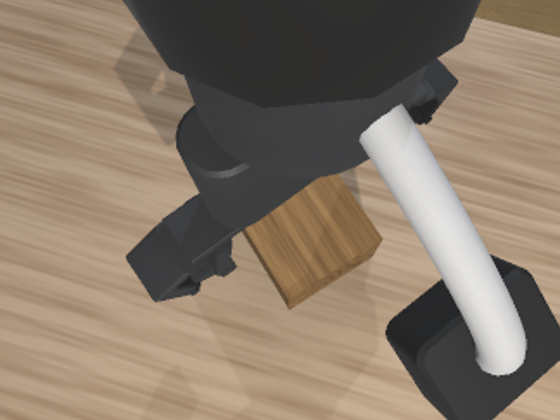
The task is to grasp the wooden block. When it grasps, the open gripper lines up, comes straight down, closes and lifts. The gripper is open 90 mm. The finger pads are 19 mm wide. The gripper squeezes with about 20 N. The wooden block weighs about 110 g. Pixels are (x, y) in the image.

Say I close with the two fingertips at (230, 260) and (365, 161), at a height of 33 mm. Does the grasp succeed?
Yes
